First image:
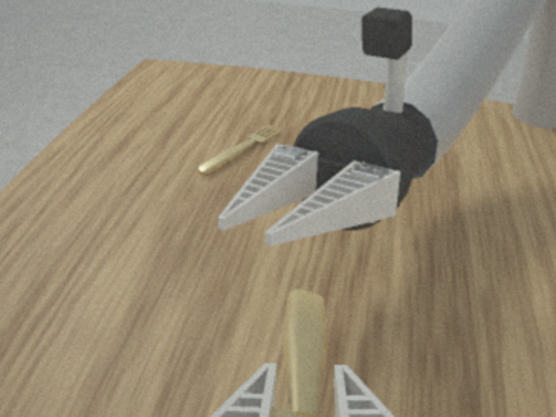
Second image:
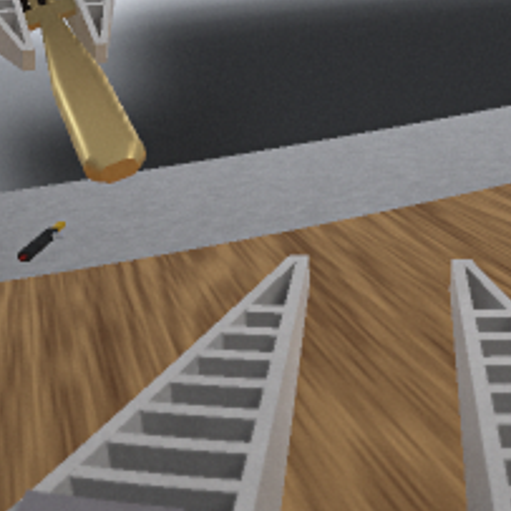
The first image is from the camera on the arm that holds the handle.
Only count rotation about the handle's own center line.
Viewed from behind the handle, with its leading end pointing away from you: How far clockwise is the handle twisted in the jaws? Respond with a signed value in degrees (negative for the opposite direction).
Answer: +17

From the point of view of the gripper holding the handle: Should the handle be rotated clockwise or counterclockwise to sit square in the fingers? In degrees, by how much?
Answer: 17° counterclockwise

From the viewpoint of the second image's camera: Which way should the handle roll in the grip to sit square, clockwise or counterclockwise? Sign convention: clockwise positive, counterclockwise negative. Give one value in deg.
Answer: +17

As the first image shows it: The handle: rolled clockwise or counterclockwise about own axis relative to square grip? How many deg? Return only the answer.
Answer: 17° clockwise

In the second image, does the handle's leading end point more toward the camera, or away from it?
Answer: toward
